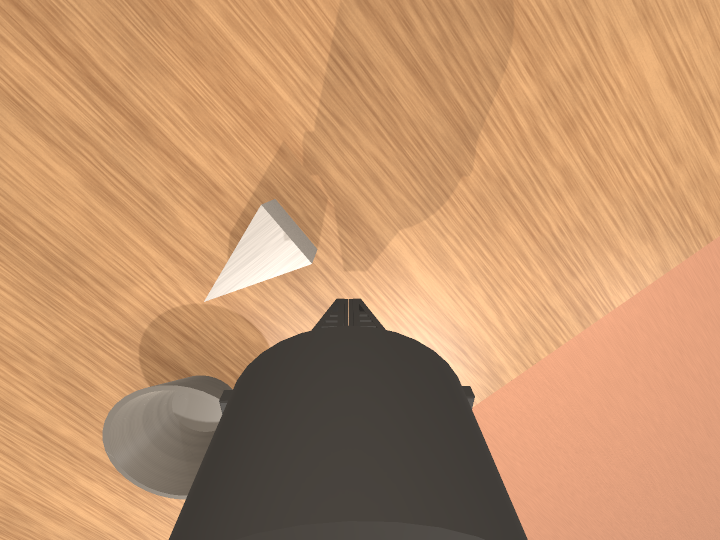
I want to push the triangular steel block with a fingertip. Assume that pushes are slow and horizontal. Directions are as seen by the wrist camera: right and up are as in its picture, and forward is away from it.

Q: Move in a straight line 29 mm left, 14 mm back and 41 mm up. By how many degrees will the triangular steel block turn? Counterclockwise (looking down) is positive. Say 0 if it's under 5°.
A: 39

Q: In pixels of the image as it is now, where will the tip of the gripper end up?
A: [294, 231]
